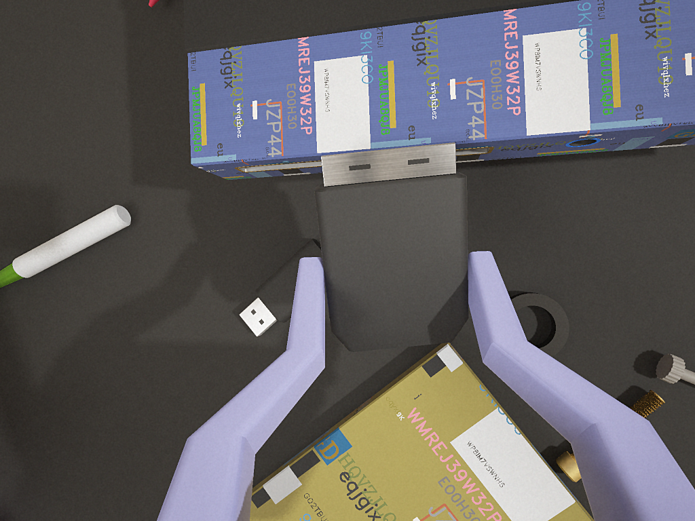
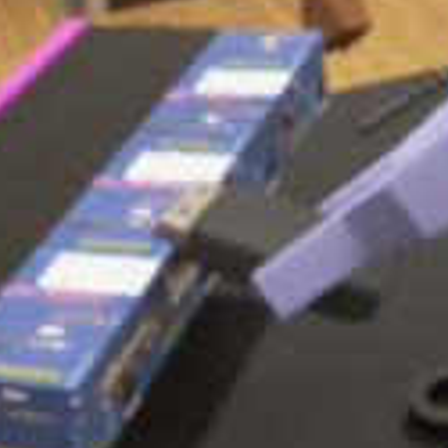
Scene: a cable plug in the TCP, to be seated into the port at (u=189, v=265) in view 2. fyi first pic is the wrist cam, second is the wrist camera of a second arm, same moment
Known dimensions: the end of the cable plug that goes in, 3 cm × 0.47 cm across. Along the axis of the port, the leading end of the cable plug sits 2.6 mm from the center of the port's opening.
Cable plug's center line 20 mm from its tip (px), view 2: (261, 238)
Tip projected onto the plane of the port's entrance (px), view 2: (164, 204)
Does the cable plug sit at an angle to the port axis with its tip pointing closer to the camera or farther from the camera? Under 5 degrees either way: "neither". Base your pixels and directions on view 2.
Closer
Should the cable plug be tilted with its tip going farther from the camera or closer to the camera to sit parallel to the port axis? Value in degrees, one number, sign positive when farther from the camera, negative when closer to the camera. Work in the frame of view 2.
10
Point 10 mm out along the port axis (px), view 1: (430, 192)
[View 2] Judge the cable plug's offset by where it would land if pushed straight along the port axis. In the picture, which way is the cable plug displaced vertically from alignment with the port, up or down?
Up
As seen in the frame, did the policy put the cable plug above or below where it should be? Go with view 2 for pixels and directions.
Above
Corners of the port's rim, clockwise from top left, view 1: (370, 157), (490, 147), (487, 152), (373, 161)
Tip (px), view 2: (176, 205)
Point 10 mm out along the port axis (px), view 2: (230, 268)
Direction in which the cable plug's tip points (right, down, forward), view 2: [-0.92, -0.36, 0.14]
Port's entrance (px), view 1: (428, 155)
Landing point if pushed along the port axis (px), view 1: (386, 136)
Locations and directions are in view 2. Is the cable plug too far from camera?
No
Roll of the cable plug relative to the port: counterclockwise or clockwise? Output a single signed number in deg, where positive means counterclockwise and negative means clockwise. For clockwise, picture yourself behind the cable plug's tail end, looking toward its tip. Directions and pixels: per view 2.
-11
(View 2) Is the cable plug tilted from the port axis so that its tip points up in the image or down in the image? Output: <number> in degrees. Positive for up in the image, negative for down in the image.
17
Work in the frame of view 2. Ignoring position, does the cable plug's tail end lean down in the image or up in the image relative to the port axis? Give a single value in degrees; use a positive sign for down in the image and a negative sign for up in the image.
17
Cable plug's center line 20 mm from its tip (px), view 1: (392, 233)
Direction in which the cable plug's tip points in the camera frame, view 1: [-0.09, -0.94, -0.31]
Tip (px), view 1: (387, 148)
